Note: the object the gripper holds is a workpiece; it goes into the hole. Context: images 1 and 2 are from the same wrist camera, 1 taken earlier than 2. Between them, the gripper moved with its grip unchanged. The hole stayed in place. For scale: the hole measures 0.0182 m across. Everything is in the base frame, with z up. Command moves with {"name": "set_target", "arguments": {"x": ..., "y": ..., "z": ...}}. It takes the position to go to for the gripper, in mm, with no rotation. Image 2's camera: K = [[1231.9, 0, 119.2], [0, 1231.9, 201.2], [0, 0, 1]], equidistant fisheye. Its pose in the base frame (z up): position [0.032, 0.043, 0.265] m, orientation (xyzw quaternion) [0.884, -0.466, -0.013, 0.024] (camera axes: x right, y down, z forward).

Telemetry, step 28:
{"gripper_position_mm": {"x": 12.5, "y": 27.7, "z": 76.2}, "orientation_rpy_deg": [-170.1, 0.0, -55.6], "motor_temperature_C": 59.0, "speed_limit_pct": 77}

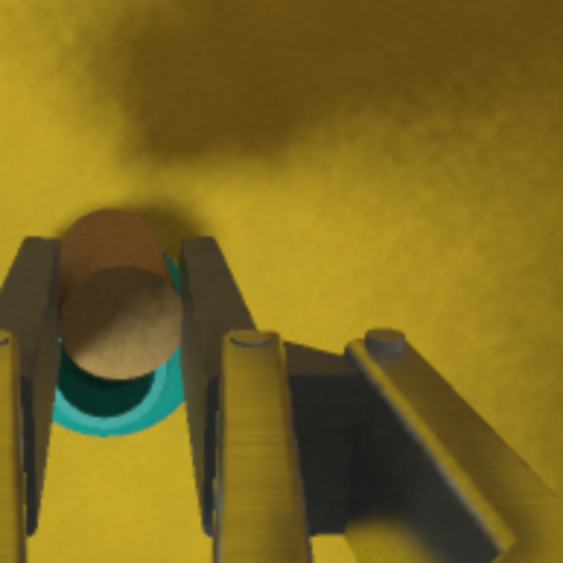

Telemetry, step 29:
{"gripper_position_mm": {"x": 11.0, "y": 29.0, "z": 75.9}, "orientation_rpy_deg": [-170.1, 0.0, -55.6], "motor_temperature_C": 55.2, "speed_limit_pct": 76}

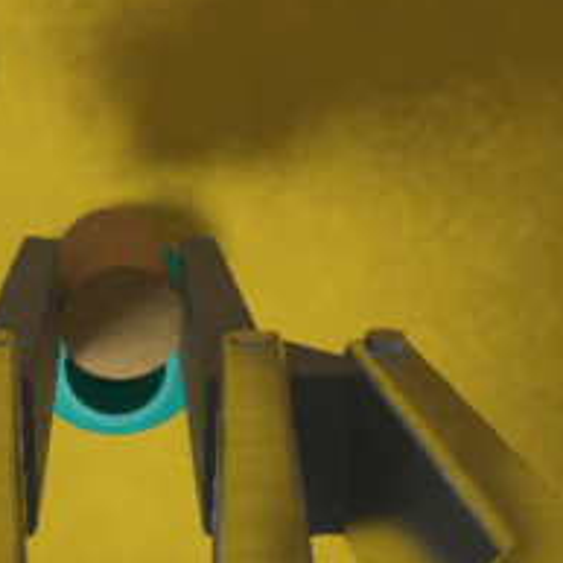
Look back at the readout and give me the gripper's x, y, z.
{"x": 11.0, "y": 29.0, "z": 75.9}
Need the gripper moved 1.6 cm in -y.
{"name": "set_target", "arguments": {"x": 11.0, "y": 13.0, "z": 75.9}}
